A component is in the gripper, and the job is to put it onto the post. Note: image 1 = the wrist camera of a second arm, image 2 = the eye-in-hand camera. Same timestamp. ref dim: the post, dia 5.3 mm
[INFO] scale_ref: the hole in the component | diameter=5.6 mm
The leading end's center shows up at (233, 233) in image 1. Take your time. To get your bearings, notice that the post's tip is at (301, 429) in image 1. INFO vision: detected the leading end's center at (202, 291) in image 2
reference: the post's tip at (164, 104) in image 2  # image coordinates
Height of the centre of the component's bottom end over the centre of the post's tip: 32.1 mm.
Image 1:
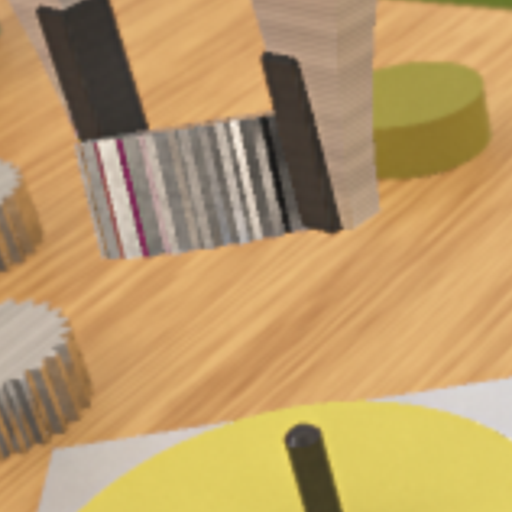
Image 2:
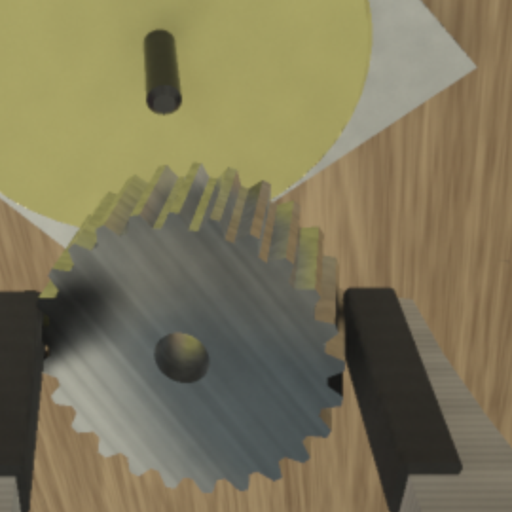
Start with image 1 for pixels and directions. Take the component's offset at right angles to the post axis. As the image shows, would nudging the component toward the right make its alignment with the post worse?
No

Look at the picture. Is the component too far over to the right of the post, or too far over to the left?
left

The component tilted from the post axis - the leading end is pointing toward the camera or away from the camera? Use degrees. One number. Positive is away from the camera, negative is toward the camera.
-21

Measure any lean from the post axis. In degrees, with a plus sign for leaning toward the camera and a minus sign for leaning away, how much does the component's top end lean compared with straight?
-21°

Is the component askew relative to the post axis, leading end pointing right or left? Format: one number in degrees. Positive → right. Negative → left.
-3

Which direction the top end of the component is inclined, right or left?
It is inclined to the right.

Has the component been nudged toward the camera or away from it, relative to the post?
Toward it
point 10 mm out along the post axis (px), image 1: (283, 367)
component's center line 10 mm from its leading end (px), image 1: (215, 147)
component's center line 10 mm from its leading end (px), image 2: (186, 341)
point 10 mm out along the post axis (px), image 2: (168, 145)
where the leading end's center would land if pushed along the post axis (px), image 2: (183, 126)
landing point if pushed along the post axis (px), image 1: (295, 451)
